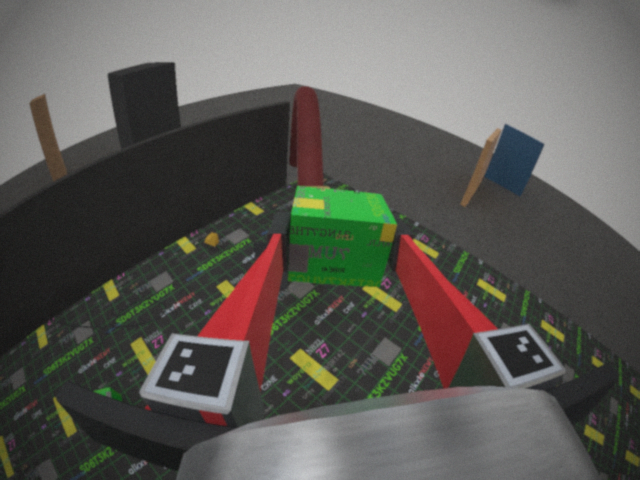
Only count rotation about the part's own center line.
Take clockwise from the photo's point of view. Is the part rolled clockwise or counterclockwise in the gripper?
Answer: Clockwise
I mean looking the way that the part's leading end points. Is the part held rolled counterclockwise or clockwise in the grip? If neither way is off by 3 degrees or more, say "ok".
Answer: Clockwise
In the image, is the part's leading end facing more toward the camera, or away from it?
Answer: Away
